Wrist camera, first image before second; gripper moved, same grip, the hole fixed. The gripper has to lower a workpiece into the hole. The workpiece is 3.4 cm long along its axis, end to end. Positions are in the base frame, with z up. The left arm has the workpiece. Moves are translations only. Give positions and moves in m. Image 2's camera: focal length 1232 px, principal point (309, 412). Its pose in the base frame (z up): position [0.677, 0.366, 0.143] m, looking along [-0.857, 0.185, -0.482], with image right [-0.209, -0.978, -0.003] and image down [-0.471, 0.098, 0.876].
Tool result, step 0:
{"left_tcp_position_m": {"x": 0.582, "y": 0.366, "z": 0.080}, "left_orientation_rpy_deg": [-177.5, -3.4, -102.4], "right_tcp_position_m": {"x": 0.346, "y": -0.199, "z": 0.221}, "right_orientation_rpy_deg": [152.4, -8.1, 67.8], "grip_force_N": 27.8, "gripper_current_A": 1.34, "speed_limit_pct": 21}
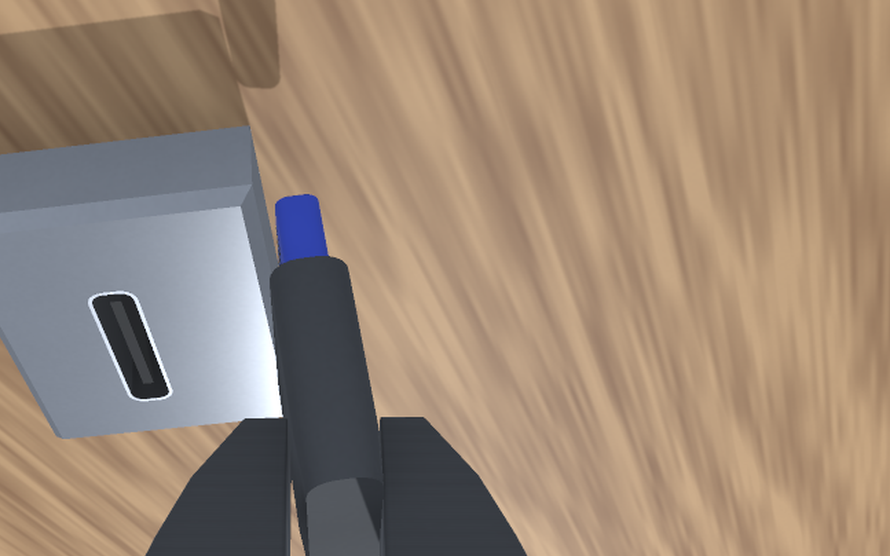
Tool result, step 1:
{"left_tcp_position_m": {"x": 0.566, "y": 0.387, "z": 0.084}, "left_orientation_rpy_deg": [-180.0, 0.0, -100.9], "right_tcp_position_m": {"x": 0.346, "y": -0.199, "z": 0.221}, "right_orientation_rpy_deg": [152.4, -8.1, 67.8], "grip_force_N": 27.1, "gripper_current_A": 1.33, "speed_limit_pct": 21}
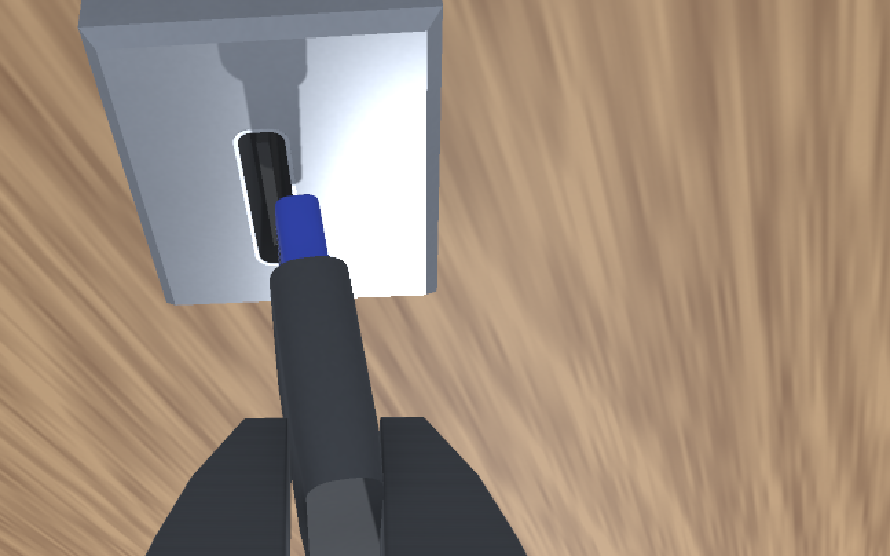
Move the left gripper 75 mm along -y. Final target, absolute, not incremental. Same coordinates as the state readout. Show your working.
Now at {"x": 0.566, "y": 0.387, "z": 0.084}
Move by {"x": 0.000, "y": -0.075, "z": 0.000}
x: 0.566 + 0.000 = 0.566
y: 0.387 - 0.075 = 0.312
z: 0.084 + 0.000 = 0.084
Answer: {"x": 0.566, "y": 0.312, "z": 0.084}
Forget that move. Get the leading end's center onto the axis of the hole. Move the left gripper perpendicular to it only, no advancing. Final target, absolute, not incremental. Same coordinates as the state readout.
{"x": 0.567, "y": 0.390, "z": 0.084}
